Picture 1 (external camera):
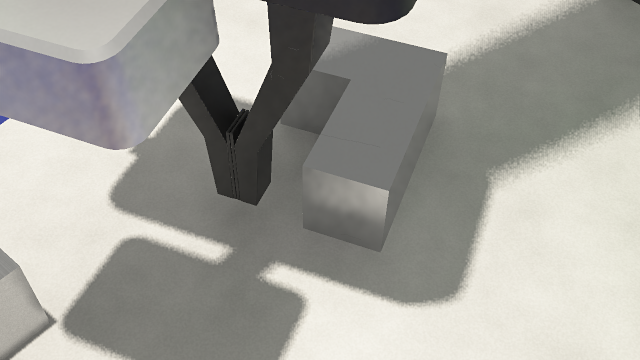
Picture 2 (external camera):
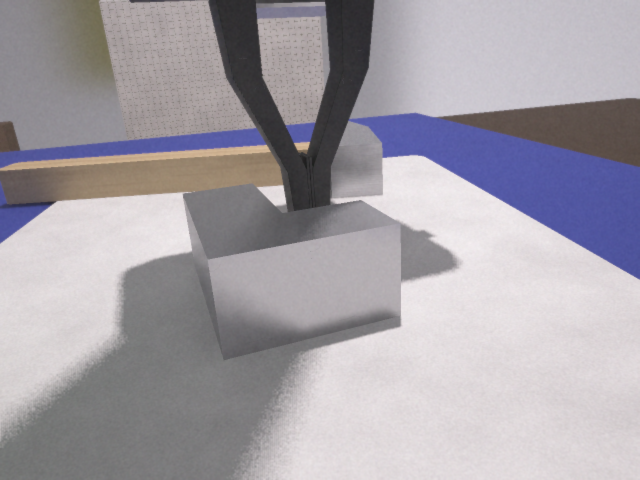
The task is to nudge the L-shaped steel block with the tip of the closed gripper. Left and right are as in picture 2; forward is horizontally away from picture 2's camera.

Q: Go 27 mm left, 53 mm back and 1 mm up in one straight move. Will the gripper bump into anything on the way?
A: Yes.
